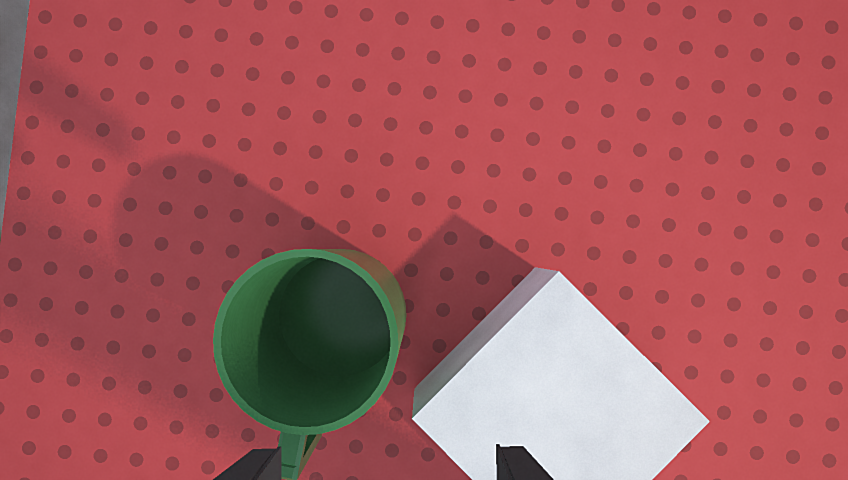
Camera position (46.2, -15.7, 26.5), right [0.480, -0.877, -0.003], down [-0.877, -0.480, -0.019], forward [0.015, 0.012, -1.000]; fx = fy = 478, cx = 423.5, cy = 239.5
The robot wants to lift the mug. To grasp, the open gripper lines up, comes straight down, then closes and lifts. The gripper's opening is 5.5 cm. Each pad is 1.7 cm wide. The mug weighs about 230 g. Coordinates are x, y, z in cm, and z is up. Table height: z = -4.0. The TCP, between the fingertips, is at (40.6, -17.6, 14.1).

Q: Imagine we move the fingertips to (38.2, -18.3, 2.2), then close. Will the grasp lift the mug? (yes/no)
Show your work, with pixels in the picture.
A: Open fingertips: (341, 414) and (450, 412)
Their height above the table: 6.2 cm
Way in: a finger hits the mug at (328, 422).
Answer: no
